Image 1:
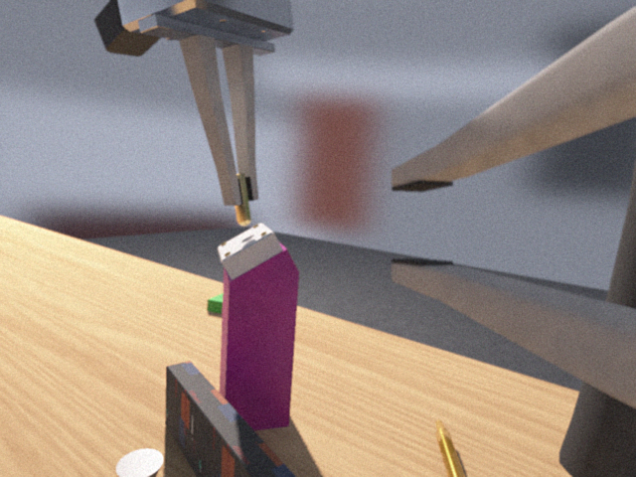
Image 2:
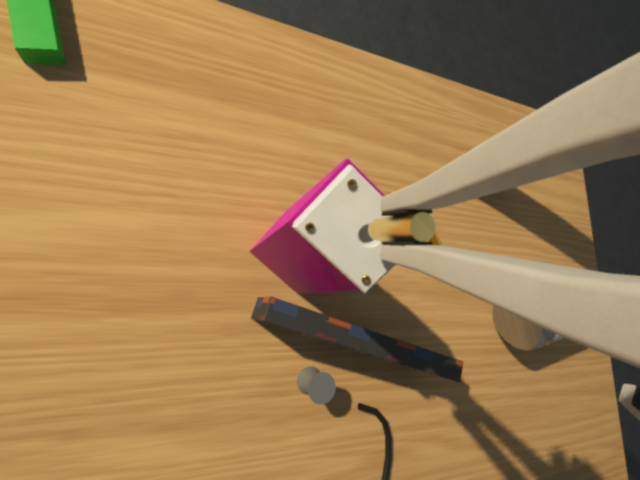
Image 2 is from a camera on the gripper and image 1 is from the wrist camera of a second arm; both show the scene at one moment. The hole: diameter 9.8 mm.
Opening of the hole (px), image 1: [247, 239]
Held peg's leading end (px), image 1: [245, 225]
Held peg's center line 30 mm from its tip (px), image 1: [238, 181]
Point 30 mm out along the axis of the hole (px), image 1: [224, 199]
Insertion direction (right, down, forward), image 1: [0.44, 0.85, 0.28]
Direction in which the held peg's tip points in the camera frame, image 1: [0.10, 0.96, 0.24]
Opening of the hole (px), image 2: [370, 235]
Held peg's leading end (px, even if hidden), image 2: [374, 230]
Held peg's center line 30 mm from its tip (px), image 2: [414, 227]
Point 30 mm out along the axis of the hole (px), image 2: [383, 253]
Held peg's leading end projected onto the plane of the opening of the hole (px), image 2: [371, 226]
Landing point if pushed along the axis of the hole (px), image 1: [251, 236]
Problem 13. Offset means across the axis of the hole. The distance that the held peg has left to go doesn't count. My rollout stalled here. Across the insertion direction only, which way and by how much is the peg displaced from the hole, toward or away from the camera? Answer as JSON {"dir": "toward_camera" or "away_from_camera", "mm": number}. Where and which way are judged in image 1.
{"dir": "away_from_camera", "mm": 2.8}
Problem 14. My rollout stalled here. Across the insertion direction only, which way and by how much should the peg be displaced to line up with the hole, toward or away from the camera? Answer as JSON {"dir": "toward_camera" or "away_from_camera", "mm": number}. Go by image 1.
{"dir": "toward_camera", "mm": 2.8}
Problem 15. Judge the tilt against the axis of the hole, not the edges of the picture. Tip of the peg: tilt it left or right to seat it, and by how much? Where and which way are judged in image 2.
Right by 16°
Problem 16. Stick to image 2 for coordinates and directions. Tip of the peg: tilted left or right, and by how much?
Left by 16°
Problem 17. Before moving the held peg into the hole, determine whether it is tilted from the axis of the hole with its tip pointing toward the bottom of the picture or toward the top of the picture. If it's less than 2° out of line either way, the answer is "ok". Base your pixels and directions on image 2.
Down
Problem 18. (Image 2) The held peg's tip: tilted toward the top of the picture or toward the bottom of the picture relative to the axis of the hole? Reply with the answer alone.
Down
